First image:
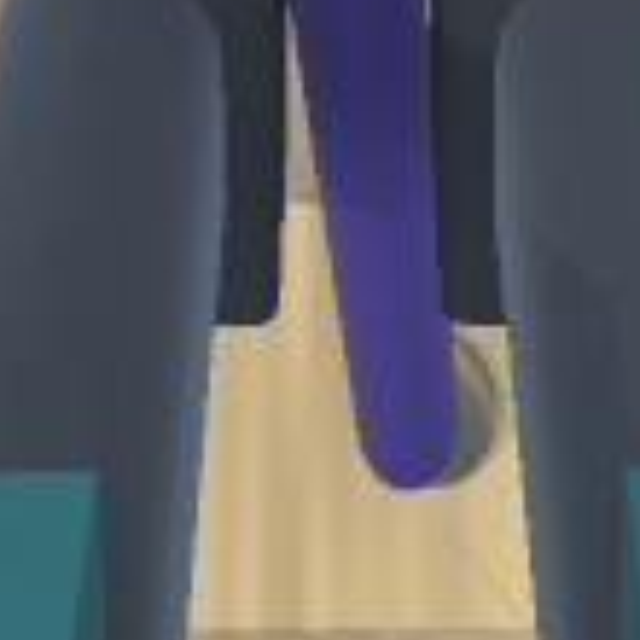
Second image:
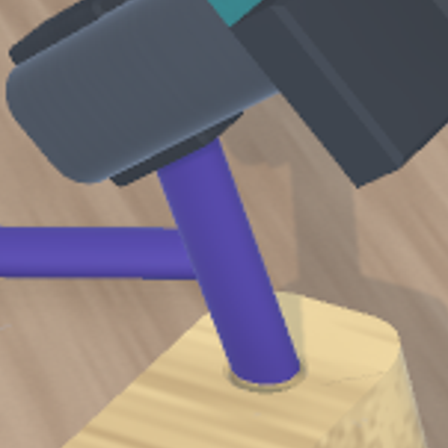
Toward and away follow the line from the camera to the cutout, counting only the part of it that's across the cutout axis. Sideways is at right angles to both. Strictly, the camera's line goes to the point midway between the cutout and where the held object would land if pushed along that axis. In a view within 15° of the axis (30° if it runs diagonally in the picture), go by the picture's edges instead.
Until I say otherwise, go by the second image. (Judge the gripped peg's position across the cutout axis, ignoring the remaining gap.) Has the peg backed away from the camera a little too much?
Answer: No
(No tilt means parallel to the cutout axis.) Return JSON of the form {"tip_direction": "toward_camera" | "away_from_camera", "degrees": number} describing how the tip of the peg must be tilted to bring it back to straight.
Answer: {"tip_direction": "toward_camera", "degrees": 2}
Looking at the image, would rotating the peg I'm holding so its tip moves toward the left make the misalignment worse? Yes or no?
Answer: No
